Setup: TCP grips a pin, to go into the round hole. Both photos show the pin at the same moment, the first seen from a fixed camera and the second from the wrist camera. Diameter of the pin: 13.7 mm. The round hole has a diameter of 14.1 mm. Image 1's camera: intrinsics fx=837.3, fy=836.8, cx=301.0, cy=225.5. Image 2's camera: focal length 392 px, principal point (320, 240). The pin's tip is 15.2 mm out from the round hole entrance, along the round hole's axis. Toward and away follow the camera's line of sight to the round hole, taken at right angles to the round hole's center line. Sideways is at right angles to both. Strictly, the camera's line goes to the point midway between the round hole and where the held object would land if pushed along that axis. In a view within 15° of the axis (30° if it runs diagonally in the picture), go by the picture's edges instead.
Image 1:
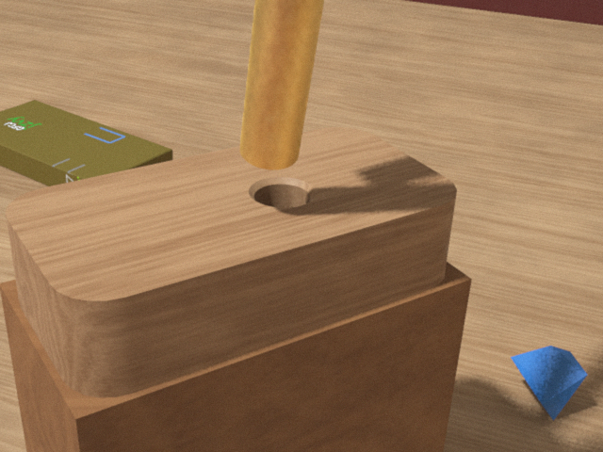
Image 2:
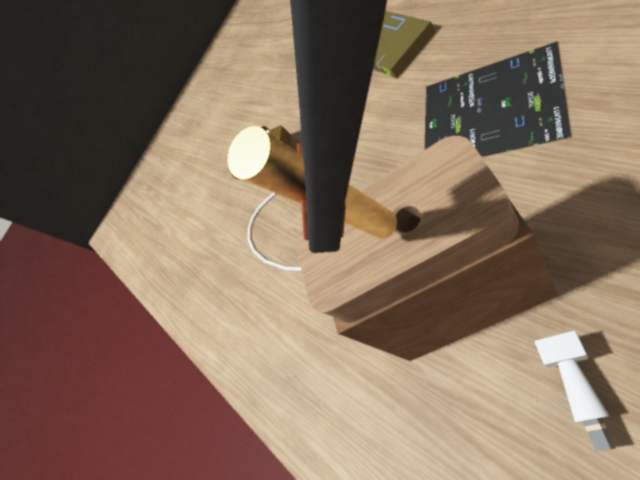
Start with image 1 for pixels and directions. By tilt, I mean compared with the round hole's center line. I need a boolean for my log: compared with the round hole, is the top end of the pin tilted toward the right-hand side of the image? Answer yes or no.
yes
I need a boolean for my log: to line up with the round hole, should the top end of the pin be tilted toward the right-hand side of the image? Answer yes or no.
no
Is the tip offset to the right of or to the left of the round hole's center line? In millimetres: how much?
3.4 mm left
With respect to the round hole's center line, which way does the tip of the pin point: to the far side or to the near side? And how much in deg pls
13° to the far side
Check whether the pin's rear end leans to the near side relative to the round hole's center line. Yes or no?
Yes
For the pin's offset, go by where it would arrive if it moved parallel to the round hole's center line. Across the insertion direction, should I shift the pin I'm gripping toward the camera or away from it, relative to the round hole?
I should shift it away from the camera.
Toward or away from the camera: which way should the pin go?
Away from the camera
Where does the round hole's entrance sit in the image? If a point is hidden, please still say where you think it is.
(282, 191)
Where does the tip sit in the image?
(269, 151)
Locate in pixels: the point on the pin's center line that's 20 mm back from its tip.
(279, 76)
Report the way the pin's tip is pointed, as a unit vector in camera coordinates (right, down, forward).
[-0.13, 0.74, 0.66]
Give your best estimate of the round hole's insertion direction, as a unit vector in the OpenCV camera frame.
[-0.04, 0.87, 0.49]
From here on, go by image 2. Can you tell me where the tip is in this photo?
(382, 223)
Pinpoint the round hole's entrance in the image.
(405, 217)
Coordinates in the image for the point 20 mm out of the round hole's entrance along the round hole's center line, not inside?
(387, 198)
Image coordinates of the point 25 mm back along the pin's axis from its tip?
(357, 210)
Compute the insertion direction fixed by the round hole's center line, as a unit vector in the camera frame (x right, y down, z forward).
[0.56, 0.38, 0.74]
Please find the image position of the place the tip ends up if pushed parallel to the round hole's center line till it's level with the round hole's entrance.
(396, 236)
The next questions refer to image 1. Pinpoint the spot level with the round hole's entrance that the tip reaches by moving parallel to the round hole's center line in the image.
(267, 209)
